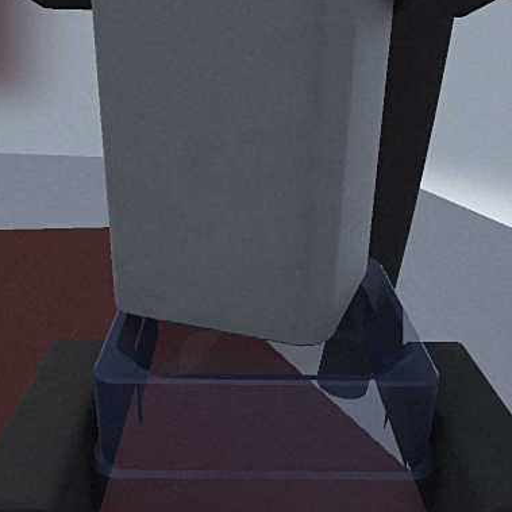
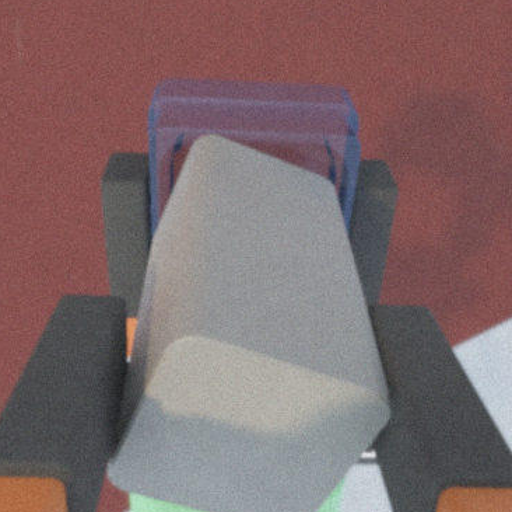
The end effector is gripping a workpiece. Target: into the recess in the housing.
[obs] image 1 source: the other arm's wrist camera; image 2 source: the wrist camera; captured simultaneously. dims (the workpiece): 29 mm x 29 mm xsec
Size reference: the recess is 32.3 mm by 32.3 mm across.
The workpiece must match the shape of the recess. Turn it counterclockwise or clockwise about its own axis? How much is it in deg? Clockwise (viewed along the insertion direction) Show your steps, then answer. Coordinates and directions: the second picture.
Across its tip, its midline runs from (174, 193) to (306, 242)
Matched to the recess, that would run from (169, 216) to (313, 221)
So it's rolled about 21° clockwise
Answer: 21 deg counterclockwise
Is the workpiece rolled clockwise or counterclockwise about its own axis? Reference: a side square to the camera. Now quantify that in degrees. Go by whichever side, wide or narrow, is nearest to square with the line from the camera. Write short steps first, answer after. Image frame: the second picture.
Across its tip, its midline runs from (174, 193) to (306, 242)
Square to the camera, that would run from (169, 219) to (313, 217)
So it's rolled about 24° clockwise
Answer: 24 deg clockwise
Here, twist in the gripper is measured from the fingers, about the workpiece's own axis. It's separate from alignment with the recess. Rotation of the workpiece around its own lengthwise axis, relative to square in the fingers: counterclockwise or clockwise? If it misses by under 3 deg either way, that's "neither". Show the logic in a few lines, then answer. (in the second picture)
Across its tip, its midline runs from (174, 193) to (306, 242)
Square in the fingers, that would run from (169, 216) to (313, 221)
So it's rolled about 21° clockwise
Answer: Clockwise
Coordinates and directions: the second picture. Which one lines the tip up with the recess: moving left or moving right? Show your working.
Tip at (241, 218), recess at (250, 224)
Gap along the axis ≈ 1.7 mm
Pushed straight in, it lands at (241, 214)
Its miss has a component of 8.6 px left
Scale that way ≈ 5.03 px/mm
Offset = 8.6 / 5.03 = 1.7 mm
Answer: Right
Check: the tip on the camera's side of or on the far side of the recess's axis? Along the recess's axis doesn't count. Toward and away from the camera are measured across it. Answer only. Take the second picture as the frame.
Camera's side
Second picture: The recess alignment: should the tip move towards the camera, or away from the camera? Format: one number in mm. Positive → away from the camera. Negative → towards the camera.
2.5
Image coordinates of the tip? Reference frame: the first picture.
(249, 286)
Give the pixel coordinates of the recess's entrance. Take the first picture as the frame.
(262, 304)
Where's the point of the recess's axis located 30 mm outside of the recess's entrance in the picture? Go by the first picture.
(269, 76)
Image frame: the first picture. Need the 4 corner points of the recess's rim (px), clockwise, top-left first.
(159, 260), (359, 263), (406, 366), (125, 363)
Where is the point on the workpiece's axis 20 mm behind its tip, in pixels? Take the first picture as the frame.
(251, 142)
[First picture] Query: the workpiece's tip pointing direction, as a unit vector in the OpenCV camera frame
[-0.02, 0.91, 0.42]
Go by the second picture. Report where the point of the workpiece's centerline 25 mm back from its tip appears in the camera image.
(242, 296)
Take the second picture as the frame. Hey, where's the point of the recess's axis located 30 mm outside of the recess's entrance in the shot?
(254, 321)
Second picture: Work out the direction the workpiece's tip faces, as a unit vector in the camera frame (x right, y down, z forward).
[-0.01, -0.55, 0.83]
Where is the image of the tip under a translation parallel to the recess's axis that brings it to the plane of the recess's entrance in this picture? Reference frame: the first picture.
(249, 297)
